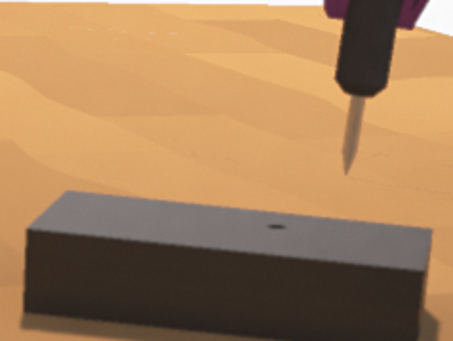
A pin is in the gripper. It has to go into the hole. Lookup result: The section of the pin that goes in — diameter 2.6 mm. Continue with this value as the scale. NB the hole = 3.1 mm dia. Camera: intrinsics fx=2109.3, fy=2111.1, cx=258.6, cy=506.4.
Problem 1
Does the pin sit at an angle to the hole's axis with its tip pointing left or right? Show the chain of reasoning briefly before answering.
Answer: Tip at (345, 175)
20 mm back along its center line: (365, 53)
If it were straight, that would be at (357, 53)
The difference has a component of 8.4 px right
At about 6.16 px/mm, that's 8.4 / 6.16 = 1.4 mm
Its top leans asin(1.4 / 20) = 4° that way, so its tip points left
Answer: left
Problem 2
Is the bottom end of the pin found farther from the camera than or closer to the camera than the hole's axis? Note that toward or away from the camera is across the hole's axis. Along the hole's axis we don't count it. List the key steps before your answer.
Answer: Tip at (345, 175), hole at (276, 226)
Gap along the axis ≈ 15.5 mm
Pushed straight in, it lands at (336, 267)
Its miss has a component of 34.9 px closer to the camera
Scale that way ≈ 1.3 px/mm
Offset = 34.9 / 1.3 = 26.8 mm
Answer: closer
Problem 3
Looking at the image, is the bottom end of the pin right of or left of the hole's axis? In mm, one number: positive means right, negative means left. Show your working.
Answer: Tip at (345, 175), hole at (276, 226)
Gap along the axis ≈ 15.5 mm
Pushed straight in, it lands at (336, 267)
Its miss has a component of 63.5 px right
Scale that way ≈ 5.75 px/mm
Offset = 63.5 / 5.75 = 11.0 mm
Answer: 11.0
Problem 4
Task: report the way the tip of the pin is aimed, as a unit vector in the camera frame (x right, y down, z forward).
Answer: [-0.15, 0.95, 0.27]
